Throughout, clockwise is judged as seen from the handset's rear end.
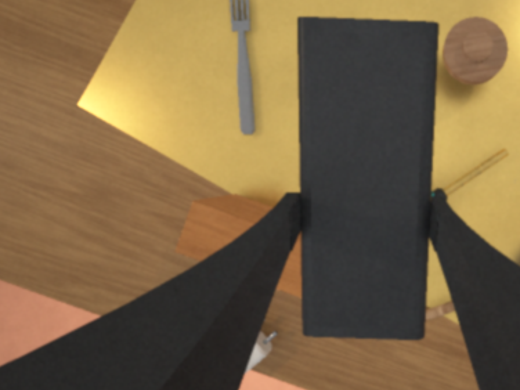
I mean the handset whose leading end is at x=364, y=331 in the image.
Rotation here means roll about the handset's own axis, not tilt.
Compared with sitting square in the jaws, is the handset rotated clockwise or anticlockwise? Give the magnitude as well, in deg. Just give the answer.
6° clockwise
